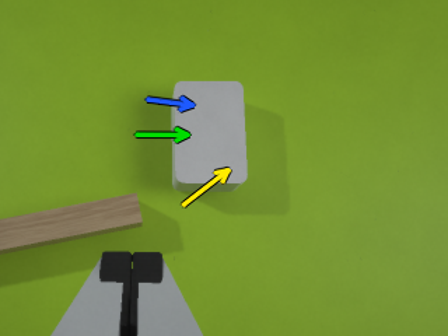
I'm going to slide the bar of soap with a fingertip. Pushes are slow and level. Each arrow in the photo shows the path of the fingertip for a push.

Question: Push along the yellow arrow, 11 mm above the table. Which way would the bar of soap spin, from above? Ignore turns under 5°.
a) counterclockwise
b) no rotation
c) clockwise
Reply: a
